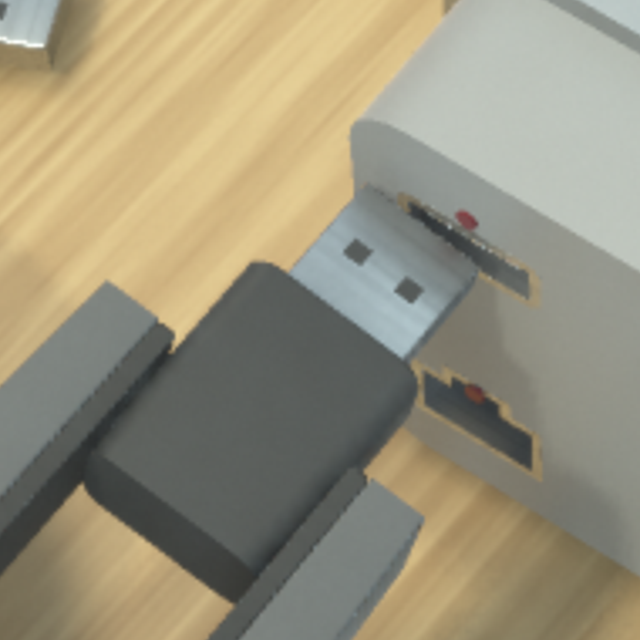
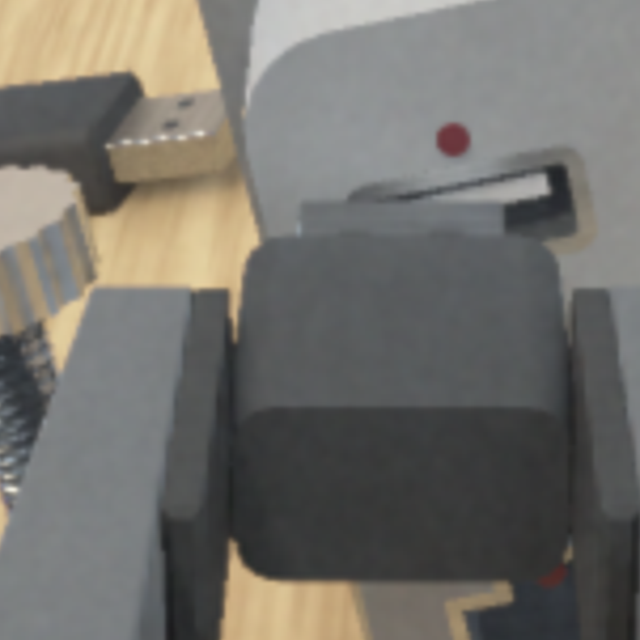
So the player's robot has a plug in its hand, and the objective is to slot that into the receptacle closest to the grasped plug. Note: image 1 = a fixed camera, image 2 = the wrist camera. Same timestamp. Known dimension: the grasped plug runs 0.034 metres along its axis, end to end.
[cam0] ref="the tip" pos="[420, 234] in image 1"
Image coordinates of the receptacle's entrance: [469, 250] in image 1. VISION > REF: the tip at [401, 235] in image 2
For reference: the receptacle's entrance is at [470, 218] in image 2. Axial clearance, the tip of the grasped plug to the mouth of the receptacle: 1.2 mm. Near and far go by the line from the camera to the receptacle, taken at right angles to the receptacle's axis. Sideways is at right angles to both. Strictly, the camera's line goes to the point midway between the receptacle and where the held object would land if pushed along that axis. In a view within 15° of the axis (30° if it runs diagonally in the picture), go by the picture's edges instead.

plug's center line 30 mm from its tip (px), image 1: [197, 495]
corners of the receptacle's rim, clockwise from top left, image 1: [408, 199], [529, 272], [530, 301], [410, 229]
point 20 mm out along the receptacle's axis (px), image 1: [325, 427]
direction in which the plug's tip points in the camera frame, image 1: [0.54, -0.67, 0.51]
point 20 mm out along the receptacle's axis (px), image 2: [481, 369]
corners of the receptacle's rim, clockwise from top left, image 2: [360, 202], [565, 161], [580, 234], [378, 275]
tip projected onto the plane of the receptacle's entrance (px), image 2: [401, 227]
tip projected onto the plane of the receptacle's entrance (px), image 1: [428, 224]
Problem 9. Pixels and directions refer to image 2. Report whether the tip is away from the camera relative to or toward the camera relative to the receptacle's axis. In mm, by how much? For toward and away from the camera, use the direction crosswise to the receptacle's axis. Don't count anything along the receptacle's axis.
away, 0.3 mm
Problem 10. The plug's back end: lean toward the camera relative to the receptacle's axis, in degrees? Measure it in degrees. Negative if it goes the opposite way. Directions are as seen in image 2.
2
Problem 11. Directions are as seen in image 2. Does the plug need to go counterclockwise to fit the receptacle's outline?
Yes
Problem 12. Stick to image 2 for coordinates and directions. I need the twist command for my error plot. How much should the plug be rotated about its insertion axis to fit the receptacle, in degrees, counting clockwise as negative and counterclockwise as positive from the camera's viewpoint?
12°
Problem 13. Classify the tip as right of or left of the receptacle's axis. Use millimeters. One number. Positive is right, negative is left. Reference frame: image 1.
-4.0
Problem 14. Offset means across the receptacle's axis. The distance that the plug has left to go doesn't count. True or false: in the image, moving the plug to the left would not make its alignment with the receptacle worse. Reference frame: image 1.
False
